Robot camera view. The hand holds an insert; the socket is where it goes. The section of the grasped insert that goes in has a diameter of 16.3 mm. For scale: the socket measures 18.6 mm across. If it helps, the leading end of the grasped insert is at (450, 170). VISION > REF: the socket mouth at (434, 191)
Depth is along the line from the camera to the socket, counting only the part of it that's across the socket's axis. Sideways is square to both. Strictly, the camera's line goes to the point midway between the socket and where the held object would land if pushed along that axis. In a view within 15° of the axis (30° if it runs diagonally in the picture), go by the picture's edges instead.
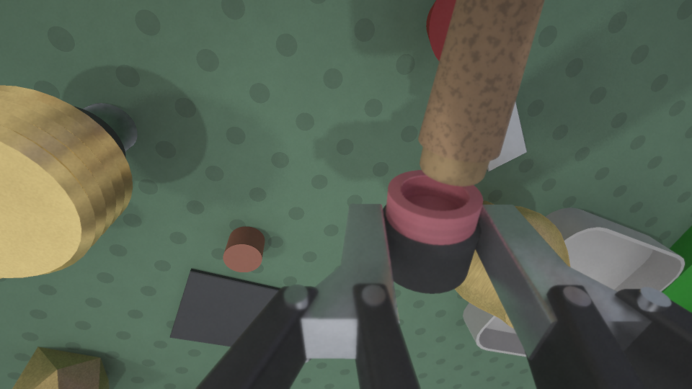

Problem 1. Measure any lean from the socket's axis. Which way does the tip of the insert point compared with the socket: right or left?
Left
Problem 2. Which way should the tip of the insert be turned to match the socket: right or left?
Right
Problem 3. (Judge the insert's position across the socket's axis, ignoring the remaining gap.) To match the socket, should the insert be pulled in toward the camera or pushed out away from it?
Pushed out
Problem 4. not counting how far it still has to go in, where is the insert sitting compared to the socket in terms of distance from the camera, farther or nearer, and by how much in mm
nearer, 2.6 mm
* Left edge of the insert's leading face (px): (420, 164)
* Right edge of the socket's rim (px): (468, 197)
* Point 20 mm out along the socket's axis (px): (446, 123)
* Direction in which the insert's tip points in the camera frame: [-0.06, 0.83, 0.55]
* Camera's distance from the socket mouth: 9.0 cm
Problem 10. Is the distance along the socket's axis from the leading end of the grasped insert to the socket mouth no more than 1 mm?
No
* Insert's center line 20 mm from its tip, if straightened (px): (467, 91)
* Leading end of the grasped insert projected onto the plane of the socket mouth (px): (444, 198)
